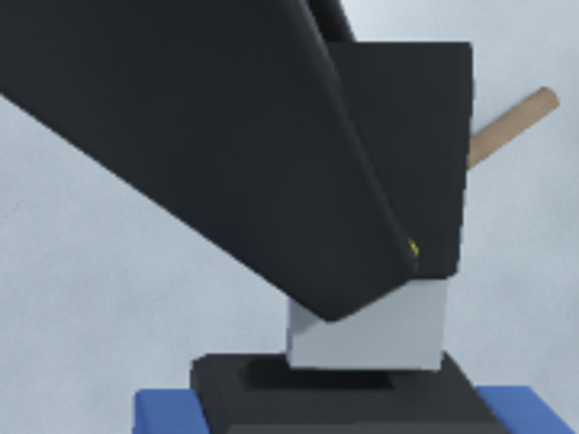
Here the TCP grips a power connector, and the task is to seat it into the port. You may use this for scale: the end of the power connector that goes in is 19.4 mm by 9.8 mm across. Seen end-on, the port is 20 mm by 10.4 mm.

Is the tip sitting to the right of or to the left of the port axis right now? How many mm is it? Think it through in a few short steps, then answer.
Tip at (358,361), port at (312,374)
Gap along the axis ≈ 1.2 mm
Pushed straight in, it lands at (357,369)
Its miss has a component of 44.8 px to the right
Scale that way ≈ 7.57 px/mm
Offset = 44.8 / 7.57 = 5.9 mm
Answer: Right, 5.9 mm

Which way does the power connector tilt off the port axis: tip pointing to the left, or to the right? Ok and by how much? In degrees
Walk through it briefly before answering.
Tip at (358,361)
30 mm back along its center line: (374,135)
If it were straight, that would be at (385,143)
The difference has a component of 11.1 px to the left
At about 8.12 px/mm, that's 11.1 / 8.12 = 1.4 mm
Its rear end leans asin(1.4 / 30) = 3° that way, so its tip points to the right
Answer: Right, 3°

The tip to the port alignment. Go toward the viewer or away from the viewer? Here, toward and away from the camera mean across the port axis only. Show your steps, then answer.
Tip at (358,361), port at (312,374)
Gap along the axis ≈ 1.2 mm
Pushed straight in, it lands at (357,369)
Its miss has a component of 8.9 px away from the viewer
Scale that way ≈ 3.02 px/mm
Offset = 8.9 / 3.02 = 2.9 mm
Answer: Toward

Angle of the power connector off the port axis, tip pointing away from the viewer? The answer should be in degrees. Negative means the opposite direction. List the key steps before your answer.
If it were straight, the power connector would be seen about 66° from end-on
It's seen about 78° from end-on
Its rear end leans 78 - 66 = 12° away from the viewer, so its tip points toward the viewer
Answer: -12
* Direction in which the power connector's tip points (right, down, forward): [0.00, 0.97, 0.26]
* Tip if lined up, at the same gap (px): (312,366)
